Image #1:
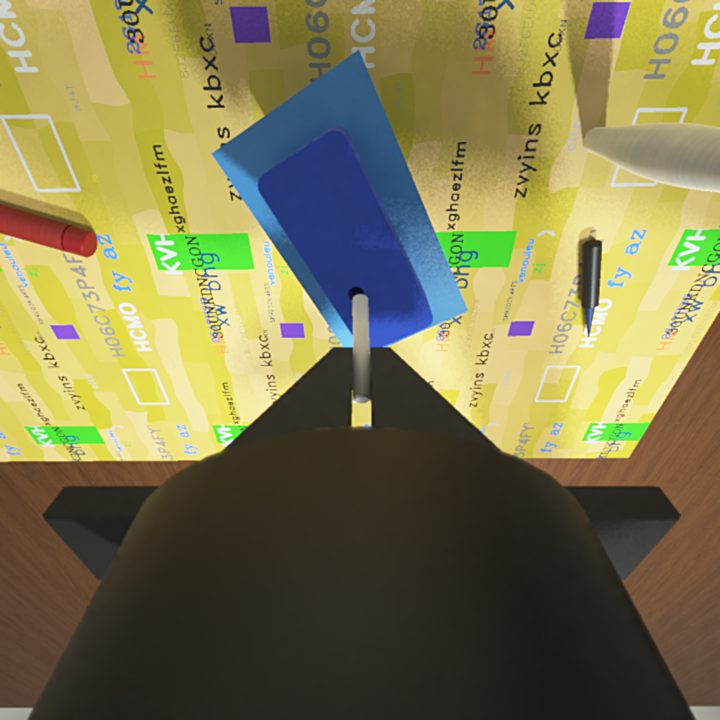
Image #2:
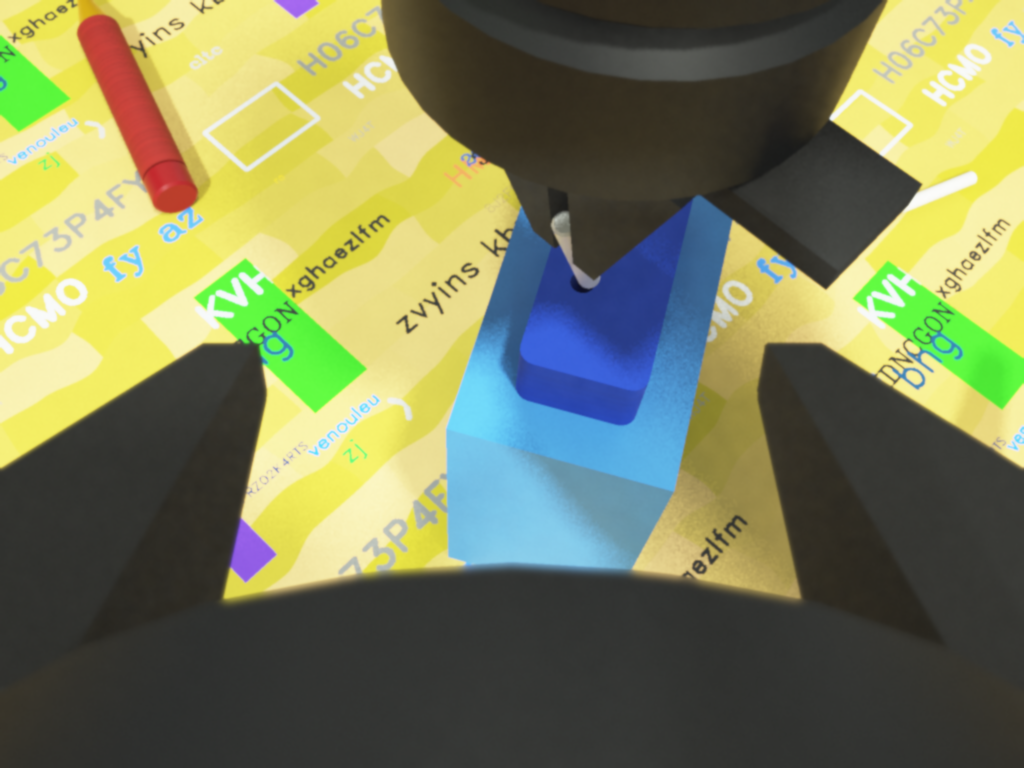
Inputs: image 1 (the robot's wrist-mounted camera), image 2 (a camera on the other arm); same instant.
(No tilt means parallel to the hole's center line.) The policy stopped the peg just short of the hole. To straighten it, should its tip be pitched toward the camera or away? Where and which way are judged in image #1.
Its tip should be pitched away from the camera.
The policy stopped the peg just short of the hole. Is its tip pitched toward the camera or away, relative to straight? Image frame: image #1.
Its tip is pitched toward the camera.
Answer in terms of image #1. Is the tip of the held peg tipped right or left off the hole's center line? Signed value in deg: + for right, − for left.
-1
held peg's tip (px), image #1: x=360, y=298
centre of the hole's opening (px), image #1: x=356, y=294
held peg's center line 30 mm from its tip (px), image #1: x=361, y=378
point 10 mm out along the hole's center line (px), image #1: x=355, y=308
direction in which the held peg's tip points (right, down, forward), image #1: [-0.02, -0.84, 0.55]
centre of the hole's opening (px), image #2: x=582, y=282
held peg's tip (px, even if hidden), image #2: x=589, y=278
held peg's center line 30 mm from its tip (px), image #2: x=569, y=235
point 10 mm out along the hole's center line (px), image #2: x=587, y=257
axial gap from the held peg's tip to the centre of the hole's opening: 3.3 mm
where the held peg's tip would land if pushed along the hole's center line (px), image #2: x=587, y=286
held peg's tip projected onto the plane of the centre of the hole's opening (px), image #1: x=360, y=293
